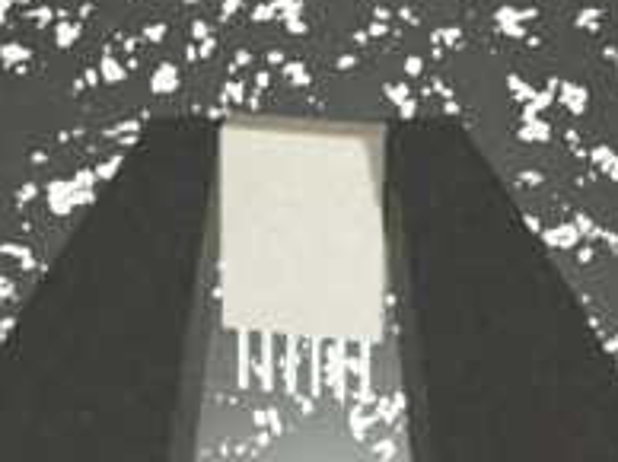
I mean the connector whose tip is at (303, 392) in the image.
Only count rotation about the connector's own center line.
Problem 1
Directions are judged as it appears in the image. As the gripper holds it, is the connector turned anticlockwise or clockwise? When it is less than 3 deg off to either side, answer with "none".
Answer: Clockwise
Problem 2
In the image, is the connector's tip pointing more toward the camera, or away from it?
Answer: Away
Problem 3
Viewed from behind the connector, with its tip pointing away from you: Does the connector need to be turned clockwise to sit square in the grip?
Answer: No
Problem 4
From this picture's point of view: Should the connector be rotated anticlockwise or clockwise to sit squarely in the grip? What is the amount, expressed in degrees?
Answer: 11.2 deg anticlockwise
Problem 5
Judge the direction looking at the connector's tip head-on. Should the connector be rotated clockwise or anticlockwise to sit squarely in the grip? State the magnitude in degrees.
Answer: 11.2 deg clockwise
